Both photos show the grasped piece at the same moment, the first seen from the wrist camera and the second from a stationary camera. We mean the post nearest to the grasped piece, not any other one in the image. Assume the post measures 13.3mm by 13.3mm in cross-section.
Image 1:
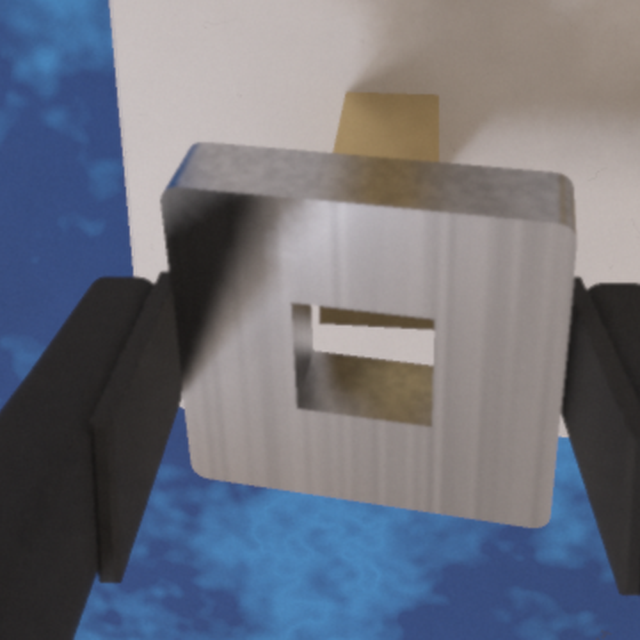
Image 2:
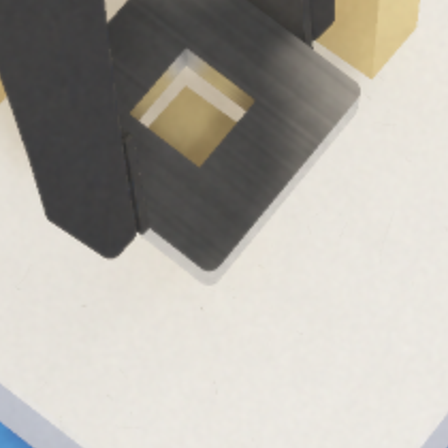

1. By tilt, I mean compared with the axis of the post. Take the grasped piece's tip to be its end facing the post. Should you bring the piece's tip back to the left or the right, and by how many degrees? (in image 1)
The left, 5°

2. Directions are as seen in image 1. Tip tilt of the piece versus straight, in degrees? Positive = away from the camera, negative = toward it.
-6°

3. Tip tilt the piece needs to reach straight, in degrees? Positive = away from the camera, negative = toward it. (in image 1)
+6°

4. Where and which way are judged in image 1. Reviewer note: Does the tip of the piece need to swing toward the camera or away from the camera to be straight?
The tip needs to swing 6° away from the camera.
